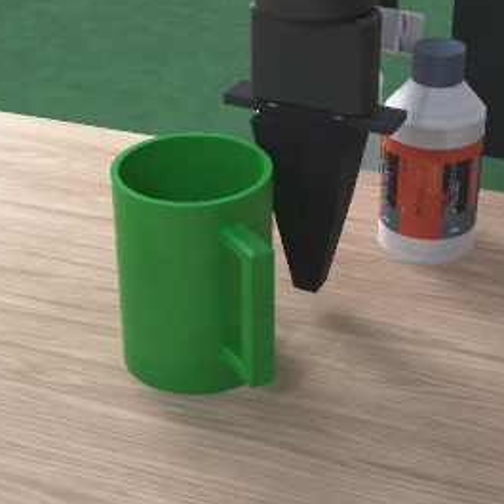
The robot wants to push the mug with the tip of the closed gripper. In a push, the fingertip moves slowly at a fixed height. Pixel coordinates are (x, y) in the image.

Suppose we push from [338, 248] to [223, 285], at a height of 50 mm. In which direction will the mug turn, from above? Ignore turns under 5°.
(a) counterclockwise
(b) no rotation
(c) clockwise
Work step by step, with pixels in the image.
In the image, it goes mostly left.
The center of mass is at [201, 279]. Projected to the push's height, it's at [200, 271].
The push's line passes below the center of mass.
Pushing left, below the center of mass, turns it clockwise.
Answer: c
